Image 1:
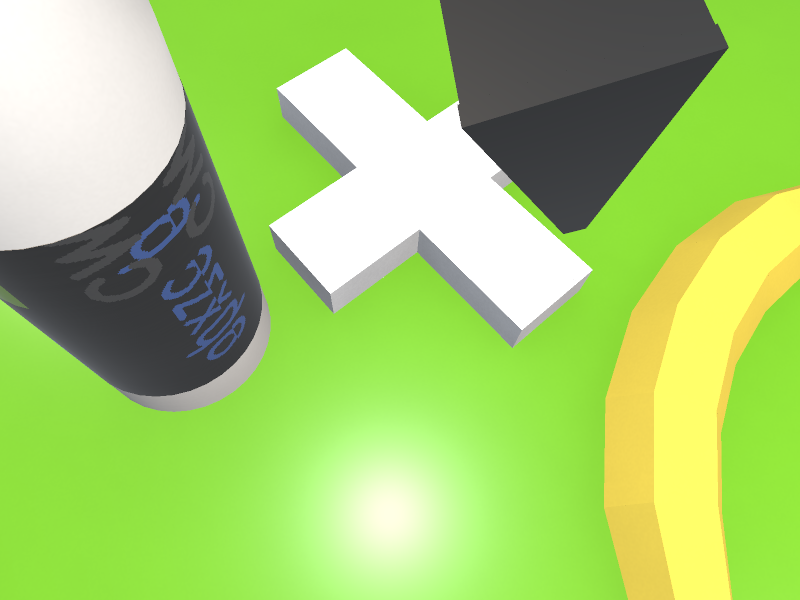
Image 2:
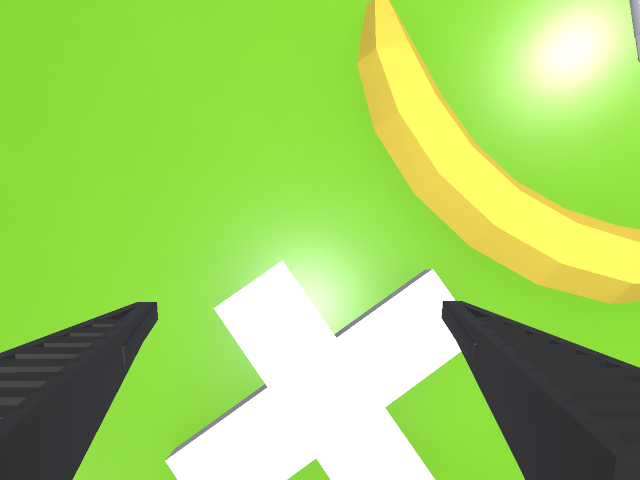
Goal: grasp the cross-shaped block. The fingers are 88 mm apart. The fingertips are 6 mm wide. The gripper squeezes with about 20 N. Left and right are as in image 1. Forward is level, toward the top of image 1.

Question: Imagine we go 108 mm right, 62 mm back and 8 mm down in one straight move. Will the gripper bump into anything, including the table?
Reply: No
